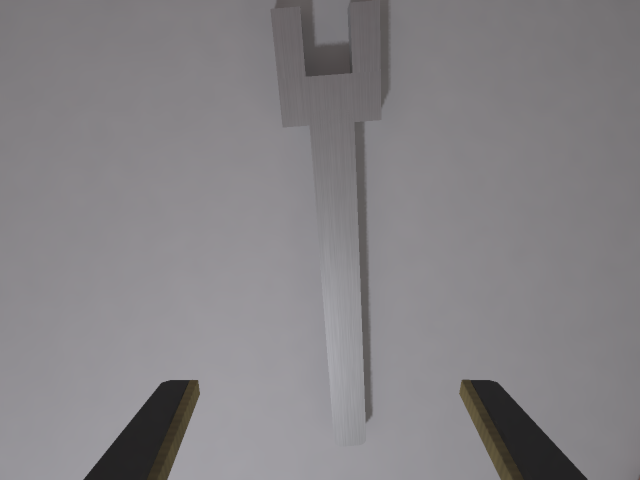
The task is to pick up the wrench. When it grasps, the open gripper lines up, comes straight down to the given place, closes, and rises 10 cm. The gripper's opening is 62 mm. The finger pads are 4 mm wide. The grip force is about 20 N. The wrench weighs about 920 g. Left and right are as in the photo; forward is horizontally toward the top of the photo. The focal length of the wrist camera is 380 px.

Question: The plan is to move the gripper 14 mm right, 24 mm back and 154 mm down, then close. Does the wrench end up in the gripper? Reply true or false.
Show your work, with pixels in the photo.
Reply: Open fingertips: (293, 242) and (390, 242)
Their height above the table: 4 mm
Way in: clear.
The fingers overlap it by 11 mm from their tips.
Width at the pads: 24 mm
Once gripped, the pads press on it about 5° from head-on.
Weight: about 920 g
Center of mass: (338, 249), 3 mm horizontally from the middle of where it's gripped
The pads can hold that.
Answer: true

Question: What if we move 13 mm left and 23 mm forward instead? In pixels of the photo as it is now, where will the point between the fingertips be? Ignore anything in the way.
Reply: (271, 302)

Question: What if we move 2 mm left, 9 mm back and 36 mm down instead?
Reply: (319, 330)
